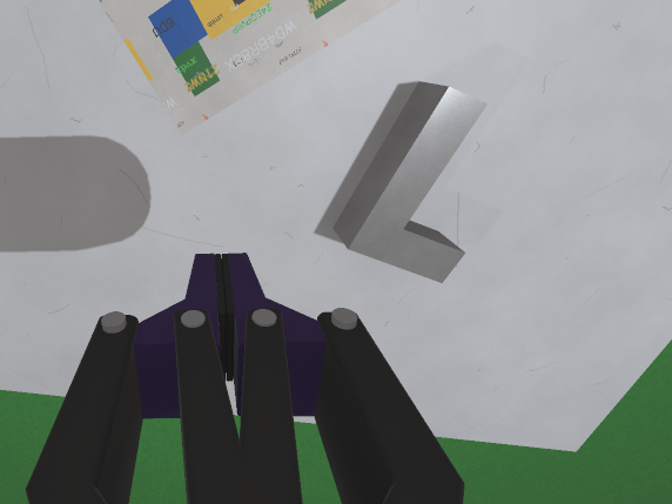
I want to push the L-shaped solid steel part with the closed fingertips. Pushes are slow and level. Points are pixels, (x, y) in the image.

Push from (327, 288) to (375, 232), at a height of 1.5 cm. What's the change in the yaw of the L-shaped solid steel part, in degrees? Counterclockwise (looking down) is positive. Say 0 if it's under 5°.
0
